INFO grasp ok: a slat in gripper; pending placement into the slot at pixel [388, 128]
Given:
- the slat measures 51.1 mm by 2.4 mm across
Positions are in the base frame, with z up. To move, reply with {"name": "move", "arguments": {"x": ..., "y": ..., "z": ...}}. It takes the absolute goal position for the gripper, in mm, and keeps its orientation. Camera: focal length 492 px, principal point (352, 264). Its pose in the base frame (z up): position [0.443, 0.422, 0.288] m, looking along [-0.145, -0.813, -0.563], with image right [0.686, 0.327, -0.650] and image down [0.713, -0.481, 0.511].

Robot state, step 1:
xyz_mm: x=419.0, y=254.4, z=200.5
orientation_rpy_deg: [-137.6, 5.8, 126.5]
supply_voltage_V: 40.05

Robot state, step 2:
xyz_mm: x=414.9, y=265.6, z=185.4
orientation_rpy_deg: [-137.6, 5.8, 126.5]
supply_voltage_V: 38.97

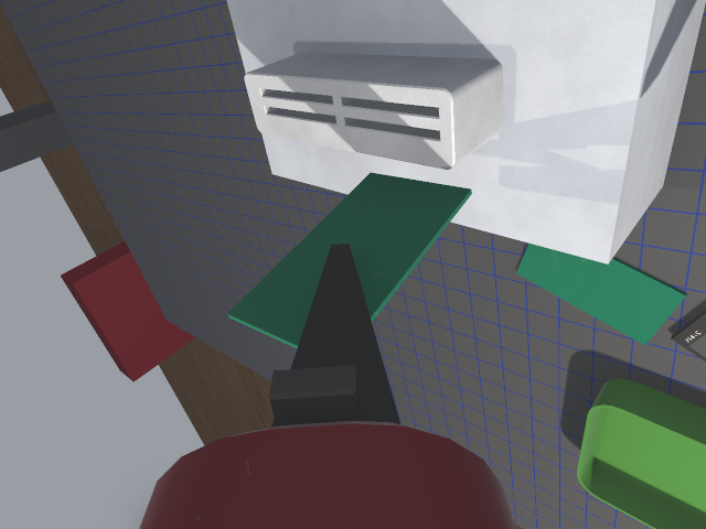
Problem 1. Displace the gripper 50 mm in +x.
{"name": "move", "arguments": {"x": 464.9, "y": 265.6, "z": 185.4}}

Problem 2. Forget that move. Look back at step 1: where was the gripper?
x=419.0, y=254.4, z=200.5

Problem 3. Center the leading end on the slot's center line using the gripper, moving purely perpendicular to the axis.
{"name": "move", "arguments": {"x": 389.2, "y": 273.8, "z": 185.4}}
